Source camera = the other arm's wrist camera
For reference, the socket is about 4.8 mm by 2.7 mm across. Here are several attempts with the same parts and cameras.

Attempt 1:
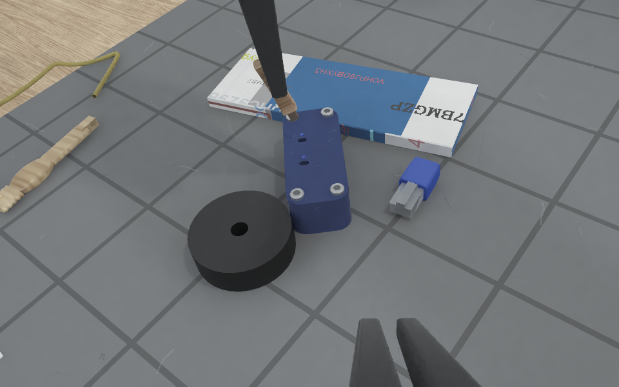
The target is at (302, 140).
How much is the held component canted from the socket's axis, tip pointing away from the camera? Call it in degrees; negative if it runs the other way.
3
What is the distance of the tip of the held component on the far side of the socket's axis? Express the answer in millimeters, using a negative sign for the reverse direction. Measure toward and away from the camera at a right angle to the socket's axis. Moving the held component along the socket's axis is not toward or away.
0.3
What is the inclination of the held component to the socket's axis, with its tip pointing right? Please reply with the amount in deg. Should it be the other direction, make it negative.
16
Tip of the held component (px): (294, 118)
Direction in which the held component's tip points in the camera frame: [0.38, 0.57, 0.73]

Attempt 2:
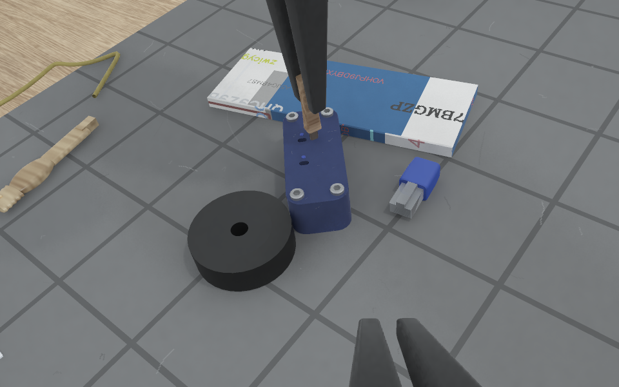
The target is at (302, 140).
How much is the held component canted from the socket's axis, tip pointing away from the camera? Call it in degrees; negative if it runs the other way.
0
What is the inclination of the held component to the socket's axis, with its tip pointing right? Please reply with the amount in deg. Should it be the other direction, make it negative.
0
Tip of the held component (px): (314, 137)
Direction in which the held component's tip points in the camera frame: [0.11, 0.67, 0.73]

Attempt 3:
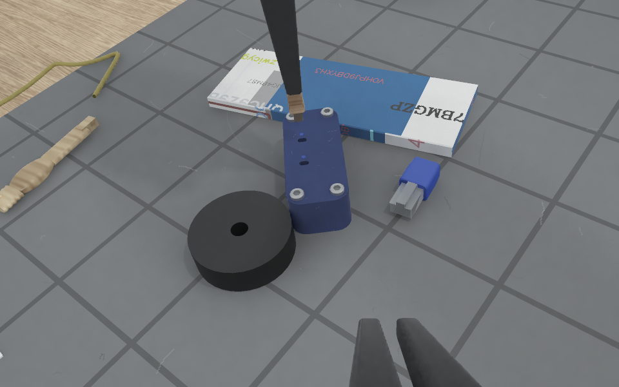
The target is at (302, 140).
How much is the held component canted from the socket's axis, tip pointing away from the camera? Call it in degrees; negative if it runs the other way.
0
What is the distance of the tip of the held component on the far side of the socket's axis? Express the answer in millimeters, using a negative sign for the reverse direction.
0.0
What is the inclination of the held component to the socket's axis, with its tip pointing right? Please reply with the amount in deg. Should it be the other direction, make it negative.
0
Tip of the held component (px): (298, 120)
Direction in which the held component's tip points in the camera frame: [0.12, 0.67, 0.73]

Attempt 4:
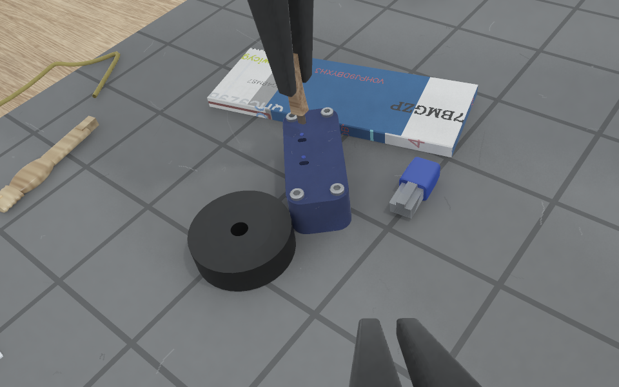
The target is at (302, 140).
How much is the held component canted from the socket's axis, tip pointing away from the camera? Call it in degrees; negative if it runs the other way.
-4
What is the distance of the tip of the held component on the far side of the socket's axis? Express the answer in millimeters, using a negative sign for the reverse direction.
2.8
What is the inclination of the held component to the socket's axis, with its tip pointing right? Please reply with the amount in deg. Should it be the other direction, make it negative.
2
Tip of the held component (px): (302, 122)
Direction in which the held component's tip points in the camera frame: [0.16, 0.72, 0.68]
